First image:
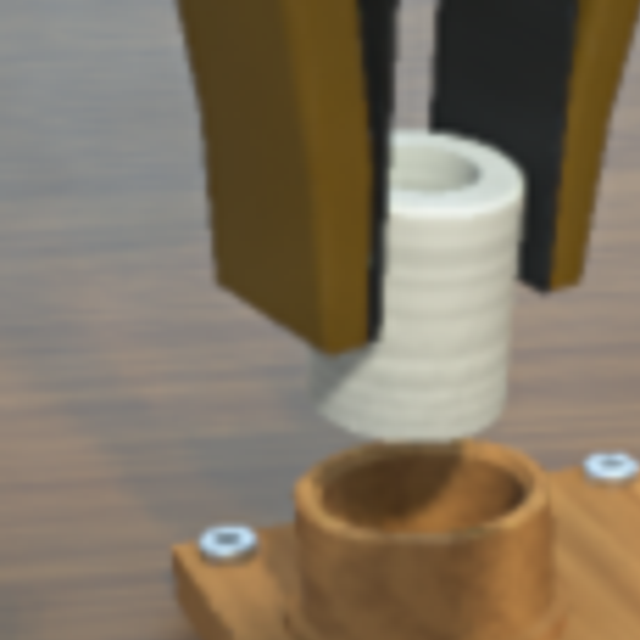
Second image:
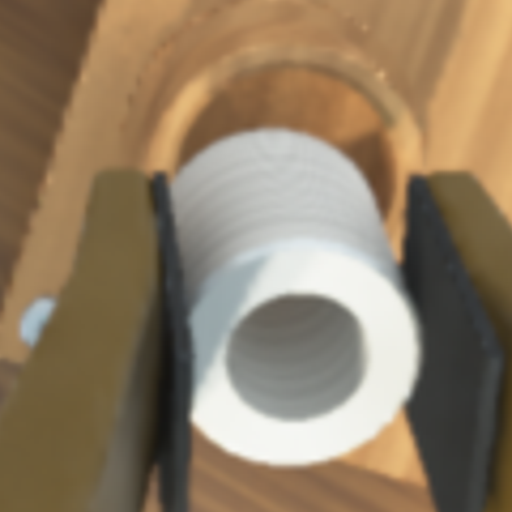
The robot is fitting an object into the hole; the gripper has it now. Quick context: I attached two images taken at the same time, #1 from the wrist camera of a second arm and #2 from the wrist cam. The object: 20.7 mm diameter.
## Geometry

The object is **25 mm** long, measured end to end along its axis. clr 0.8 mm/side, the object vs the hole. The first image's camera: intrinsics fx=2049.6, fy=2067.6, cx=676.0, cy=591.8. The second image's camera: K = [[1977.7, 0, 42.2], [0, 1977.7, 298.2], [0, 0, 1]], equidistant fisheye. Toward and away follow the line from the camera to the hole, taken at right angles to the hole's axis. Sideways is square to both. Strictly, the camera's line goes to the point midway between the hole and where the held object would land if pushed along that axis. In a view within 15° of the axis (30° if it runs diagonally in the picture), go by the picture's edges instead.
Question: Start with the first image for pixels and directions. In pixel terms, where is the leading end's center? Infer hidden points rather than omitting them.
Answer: (406, 393)
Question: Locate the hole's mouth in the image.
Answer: (423, 485)
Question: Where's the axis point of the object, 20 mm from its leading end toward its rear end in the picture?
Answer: (417, 214)
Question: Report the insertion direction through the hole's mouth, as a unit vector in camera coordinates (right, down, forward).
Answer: [-0.02, 0.89, 0.46]
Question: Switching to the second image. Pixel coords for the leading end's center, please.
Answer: (267, 234)
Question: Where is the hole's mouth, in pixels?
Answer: (287, 182)
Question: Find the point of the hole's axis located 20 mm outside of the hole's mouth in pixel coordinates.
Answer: (312, 237)
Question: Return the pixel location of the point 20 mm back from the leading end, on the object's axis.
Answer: (291, 331)
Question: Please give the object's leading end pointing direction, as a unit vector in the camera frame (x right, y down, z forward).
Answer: [0.00, -0.44, 0.90]
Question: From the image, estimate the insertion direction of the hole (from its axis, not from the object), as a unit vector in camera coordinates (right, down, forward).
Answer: [0.01, -0.30, 0.95]
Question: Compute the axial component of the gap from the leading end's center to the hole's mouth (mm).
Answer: 12 mm
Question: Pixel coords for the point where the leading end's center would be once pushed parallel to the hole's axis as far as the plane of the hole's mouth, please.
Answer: (255, 200)
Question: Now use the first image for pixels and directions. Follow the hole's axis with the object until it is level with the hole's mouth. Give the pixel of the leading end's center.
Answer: (411, 499)
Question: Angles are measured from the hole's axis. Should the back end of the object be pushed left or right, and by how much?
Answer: Left, 6°
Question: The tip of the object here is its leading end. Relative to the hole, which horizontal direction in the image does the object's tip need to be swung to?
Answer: Right
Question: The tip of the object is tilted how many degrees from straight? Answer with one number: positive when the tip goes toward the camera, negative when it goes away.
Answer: -6°
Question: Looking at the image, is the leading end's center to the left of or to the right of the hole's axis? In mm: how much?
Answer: Left, 1 mm
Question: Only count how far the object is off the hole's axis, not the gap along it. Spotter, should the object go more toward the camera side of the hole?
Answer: No
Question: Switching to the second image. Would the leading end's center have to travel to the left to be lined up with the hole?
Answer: No
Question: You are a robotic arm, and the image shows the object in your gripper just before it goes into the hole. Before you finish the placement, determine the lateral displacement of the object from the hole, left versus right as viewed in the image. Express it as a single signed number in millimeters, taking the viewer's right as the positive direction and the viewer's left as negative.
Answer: -4 mm
